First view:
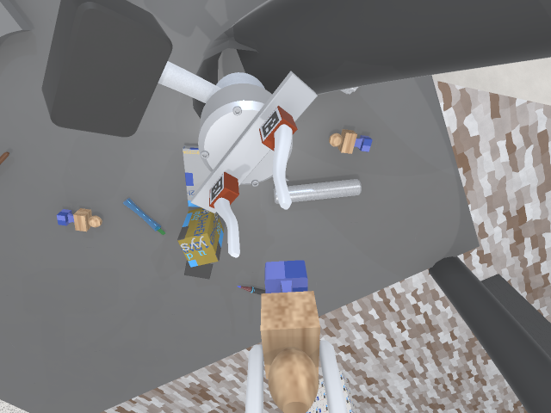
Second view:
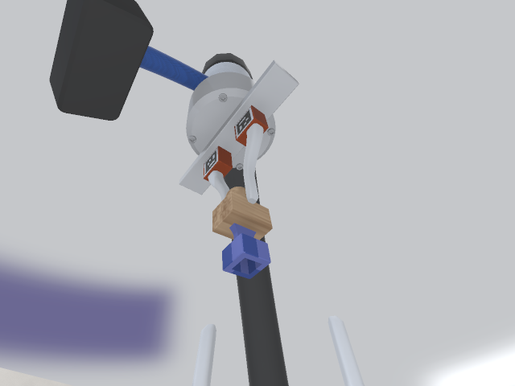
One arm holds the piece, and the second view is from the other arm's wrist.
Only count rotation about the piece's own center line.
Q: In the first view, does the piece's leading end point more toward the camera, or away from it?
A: Away
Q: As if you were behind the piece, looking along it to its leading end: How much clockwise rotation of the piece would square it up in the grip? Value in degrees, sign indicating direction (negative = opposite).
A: -1
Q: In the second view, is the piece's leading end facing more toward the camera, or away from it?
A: Toward
